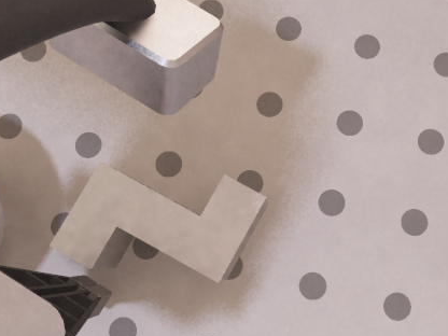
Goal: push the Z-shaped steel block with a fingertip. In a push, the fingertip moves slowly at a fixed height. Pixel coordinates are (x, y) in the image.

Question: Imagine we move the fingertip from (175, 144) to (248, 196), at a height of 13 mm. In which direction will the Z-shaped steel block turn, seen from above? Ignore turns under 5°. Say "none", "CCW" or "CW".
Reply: CW
